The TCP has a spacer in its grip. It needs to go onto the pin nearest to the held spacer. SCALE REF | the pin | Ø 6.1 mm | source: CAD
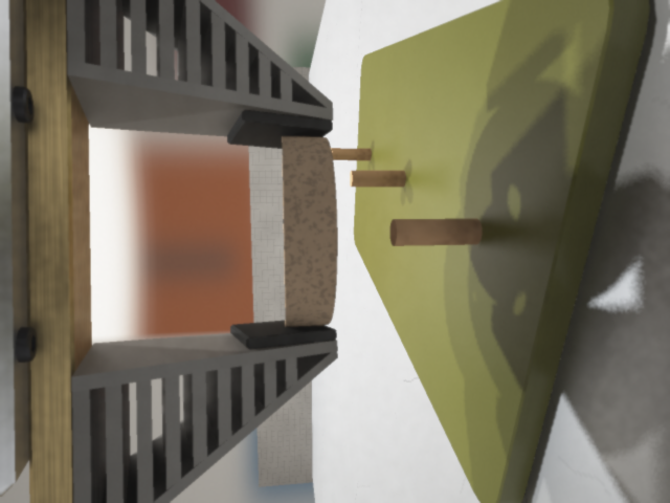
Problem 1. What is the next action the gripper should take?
It's lined up and straight, so guide it straight on.
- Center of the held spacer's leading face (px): (326, 232)
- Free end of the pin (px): (393, 232)
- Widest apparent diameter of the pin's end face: 27 px
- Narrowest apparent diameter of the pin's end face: 7 px
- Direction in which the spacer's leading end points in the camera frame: [0.99, -0.02, 0.12]
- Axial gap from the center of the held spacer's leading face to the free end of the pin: 15 mm
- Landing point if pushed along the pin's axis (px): (393, 231)
